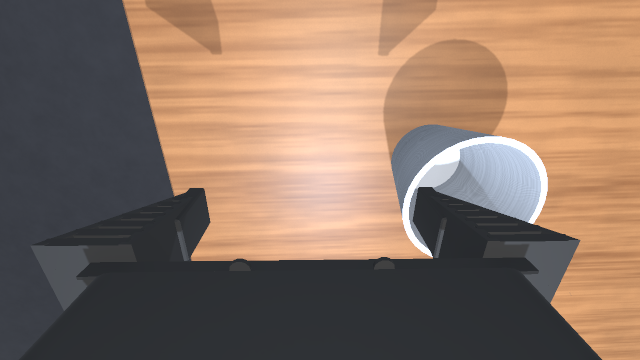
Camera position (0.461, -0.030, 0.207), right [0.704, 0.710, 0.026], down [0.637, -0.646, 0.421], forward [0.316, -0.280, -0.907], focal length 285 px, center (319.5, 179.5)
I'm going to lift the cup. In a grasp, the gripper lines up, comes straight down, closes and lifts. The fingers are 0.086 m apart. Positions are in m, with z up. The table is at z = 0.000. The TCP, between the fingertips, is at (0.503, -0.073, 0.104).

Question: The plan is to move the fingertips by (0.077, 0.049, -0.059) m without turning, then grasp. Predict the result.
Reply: It's held firmly, and lifts cleanly.

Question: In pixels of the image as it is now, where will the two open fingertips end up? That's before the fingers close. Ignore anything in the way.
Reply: (384, 184) and (517, 184)

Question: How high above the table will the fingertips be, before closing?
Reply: 0.045 m

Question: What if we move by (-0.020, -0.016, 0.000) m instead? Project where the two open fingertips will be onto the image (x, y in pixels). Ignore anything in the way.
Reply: (143, 199) and (355, 198)

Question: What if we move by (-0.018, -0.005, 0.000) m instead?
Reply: (162, 186) and (377, 185)

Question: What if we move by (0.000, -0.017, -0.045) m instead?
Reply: (216, 184) and (365, 183)

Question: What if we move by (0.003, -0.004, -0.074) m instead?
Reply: (245, 155) and (375, 155)
